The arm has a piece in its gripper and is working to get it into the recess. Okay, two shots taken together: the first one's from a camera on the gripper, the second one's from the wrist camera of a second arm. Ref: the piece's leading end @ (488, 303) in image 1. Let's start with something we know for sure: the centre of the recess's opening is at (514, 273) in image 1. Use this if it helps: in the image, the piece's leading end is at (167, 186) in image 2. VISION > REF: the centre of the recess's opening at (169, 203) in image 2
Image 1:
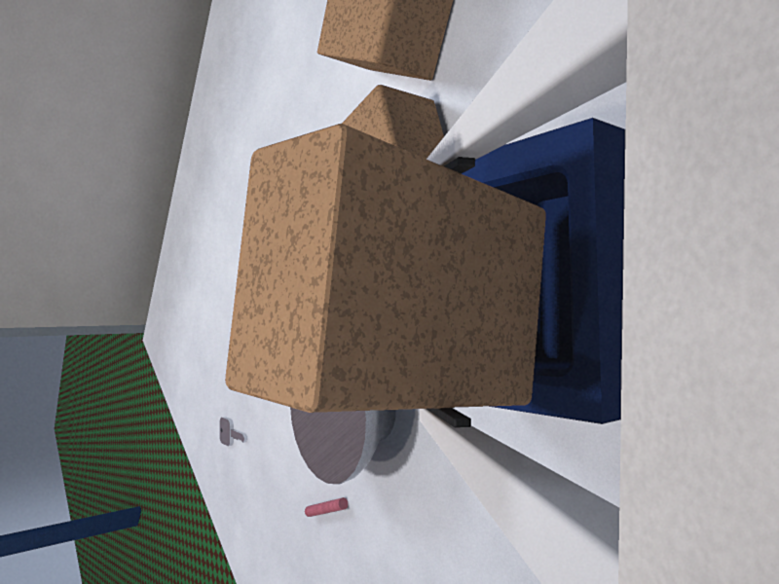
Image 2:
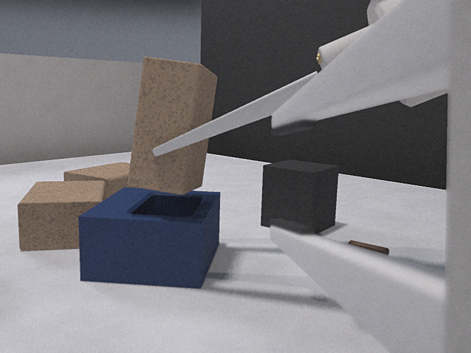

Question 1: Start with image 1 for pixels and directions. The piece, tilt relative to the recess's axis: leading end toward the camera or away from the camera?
Away

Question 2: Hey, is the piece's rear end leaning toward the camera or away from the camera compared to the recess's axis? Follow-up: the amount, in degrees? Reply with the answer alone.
Toward, 5.8°

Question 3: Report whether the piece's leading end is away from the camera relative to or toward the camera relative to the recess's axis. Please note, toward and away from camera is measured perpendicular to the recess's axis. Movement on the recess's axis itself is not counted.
Toward

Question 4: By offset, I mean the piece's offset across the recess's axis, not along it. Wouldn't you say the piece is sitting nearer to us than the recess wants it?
Yes

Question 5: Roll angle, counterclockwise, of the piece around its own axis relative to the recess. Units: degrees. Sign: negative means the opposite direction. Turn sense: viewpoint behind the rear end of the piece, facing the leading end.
-2.9

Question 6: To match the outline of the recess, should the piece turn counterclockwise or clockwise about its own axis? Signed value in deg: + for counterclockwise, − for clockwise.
2.9

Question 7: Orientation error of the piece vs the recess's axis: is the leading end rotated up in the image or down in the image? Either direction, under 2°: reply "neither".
Down
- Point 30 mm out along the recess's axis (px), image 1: (450, 270)
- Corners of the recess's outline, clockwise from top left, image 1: (468, 191), (563, 168), (569, 371), (472, 363)
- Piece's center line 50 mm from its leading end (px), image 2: (177, 111)
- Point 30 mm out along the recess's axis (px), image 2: (169, 160)
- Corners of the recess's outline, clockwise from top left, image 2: (127, 212), (152, 192), (204, 194), (189, 216)
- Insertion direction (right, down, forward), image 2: [-0.03, 0.98, 0.18]
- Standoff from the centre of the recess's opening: 14.1 mm
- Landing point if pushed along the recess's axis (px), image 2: (167, 206)
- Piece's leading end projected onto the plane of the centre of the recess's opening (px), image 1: (517, 303)
